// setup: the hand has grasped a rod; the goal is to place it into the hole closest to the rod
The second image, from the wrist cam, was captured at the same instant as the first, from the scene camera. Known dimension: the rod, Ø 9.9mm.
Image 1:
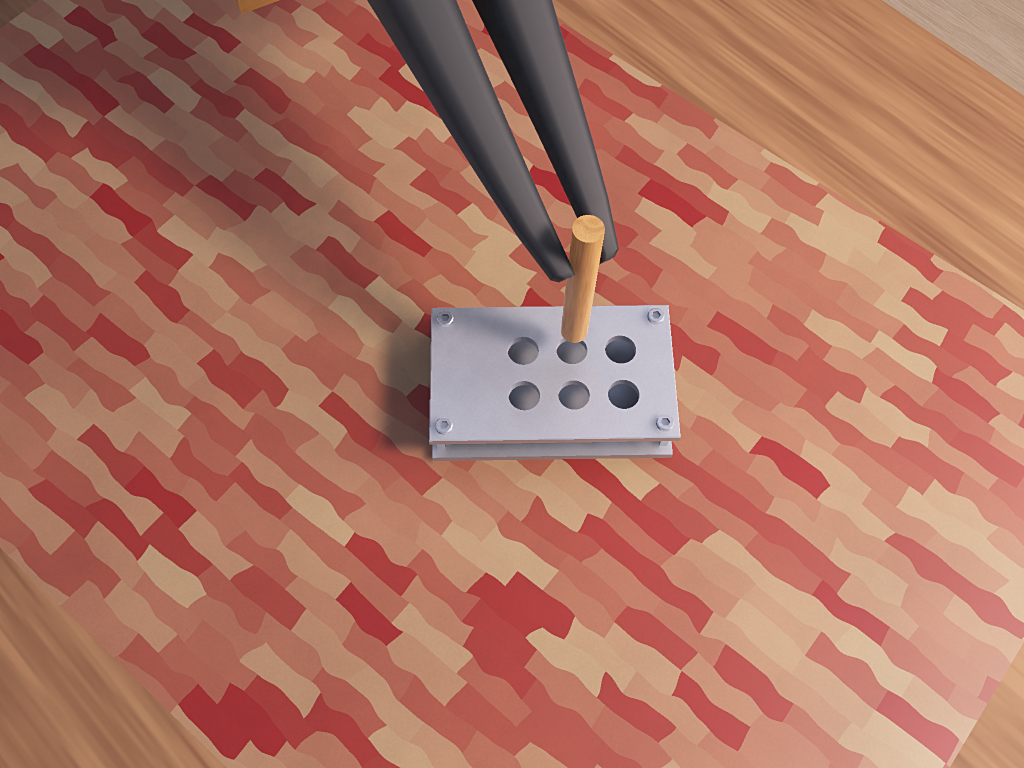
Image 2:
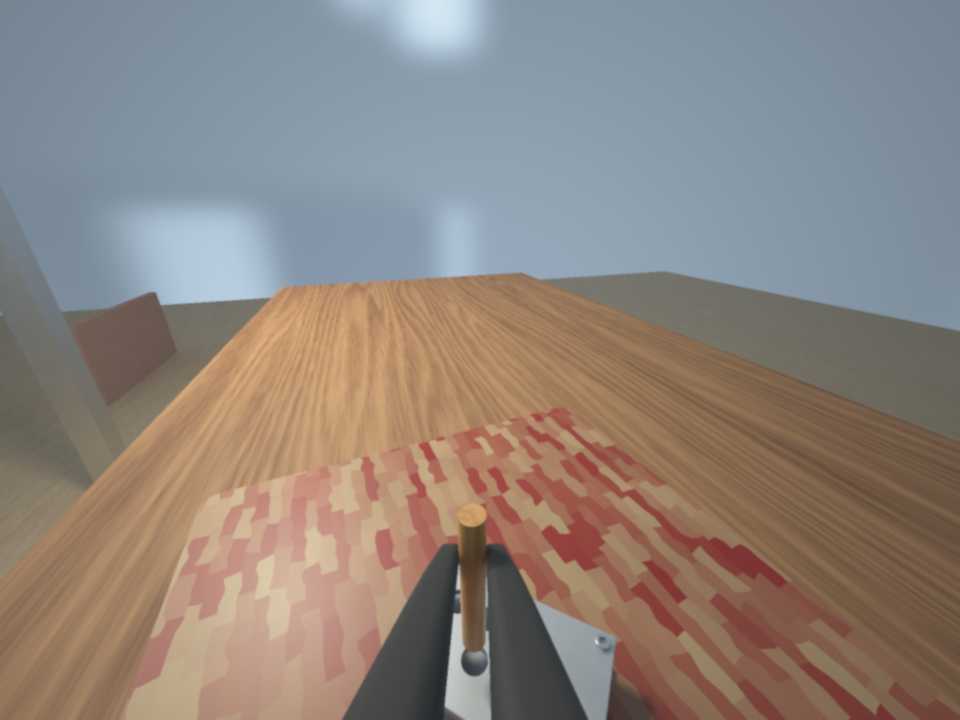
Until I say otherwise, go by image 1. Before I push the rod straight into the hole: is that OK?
Yes. It's lined up and straight, so push it straight in.
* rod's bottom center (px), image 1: (574, 330)
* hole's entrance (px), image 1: (571, 350)
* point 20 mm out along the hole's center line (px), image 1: (575, 326)
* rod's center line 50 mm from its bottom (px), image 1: (584, 260)
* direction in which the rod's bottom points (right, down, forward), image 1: [-0.01, 0.40, 0.92]
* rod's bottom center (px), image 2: (474, 638)
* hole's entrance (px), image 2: (474, 659)
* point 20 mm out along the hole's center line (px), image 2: (473, 631)
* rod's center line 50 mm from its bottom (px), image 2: (472, 553)
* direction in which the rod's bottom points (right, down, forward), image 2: [0.00, 0.92, 0.39]
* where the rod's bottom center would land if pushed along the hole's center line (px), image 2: (474, 661)
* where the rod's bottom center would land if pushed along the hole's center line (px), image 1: (571, 349)
